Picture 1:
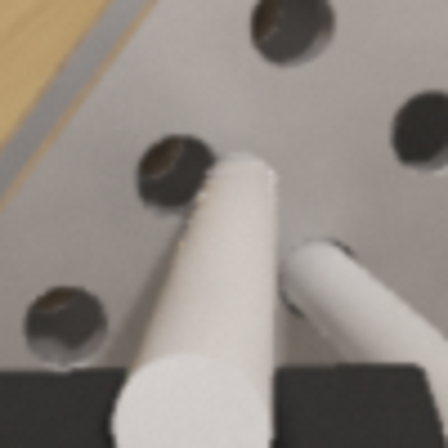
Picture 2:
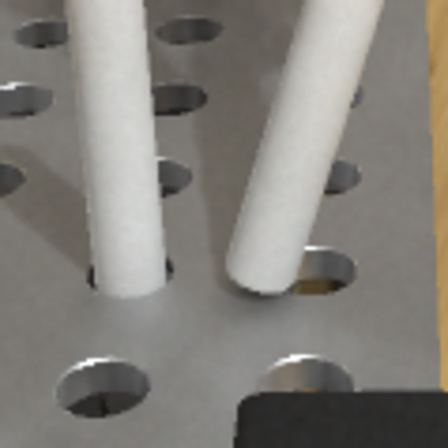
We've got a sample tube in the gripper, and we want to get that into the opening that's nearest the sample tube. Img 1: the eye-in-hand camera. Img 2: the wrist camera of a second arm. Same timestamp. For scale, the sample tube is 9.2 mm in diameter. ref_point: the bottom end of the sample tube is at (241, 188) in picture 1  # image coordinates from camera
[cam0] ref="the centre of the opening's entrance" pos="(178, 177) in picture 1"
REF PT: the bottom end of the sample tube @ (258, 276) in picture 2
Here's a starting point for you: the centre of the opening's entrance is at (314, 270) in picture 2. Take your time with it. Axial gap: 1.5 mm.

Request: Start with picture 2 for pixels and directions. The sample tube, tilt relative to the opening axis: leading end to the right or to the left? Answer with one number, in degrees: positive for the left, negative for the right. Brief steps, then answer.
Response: Leading end at (258, 276)
30 mm back along its center line: (324, 62)
If it were straight, that would be at (245, 65)
The difference has a component of 79.4 px to the right
At about 8.34 px/mm, that's 79.4 / 8.34 = 9.5 mm
Its rear end leans asin(9.5 / 30) = 18° that way, so its leading end points to the left
Answer: +18
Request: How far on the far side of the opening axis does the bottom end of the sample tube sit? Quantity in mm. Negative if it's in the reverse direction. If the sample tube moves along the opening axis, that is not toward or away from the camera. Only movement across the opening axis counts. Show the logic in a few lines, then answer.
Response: Picture 2: leading end at (258, 276), opening at (314, 270)
Picture 1: leading end at (241, 188), opening at (178, 177)
Let g be the gap along the axis, d the offset away from picture 2's camera, and s the offset to the right in picture 2
s ≈ -7.1 mm
In picture 2 it looks -0.4 mm out along the axis: 0.83 g + 0.56 d + 0.01 s = -0.4
In picture 1 it looks 4.7 mm across the axis (right is positive): -0.97 d - 0.26 s = 4.7
Solving: g = 1.6 mm, d = -2.9 mm
Answer: -2.9
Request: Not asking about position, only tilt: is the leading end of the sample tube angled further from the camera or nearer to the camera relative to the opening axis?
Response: nearer
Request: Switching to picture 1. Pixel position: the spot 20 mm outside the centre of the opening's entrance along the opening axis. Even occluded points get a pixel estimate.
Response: (222, 223)
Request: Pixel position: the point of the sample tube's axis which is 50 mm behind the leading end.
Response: (219, 292)
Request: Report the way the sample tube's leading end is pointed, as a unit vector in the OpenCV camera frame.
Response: [0.19, -0.08, 0.98]
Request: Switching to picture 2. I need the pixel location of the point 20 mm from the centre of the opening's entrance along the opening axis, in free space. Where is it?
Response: (308, 134)
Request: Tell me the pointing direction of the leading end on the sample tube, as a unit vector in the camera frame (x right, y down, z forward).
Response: [-0.28, 0.92, 0.28]
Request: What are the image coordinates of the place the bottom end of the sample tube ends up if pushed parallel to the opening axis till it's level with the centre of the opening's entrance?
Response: (259, 286)
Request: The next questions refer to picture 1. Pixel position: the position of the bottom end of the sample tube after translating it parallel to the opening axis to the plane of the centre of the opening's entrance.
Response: (237, 185)
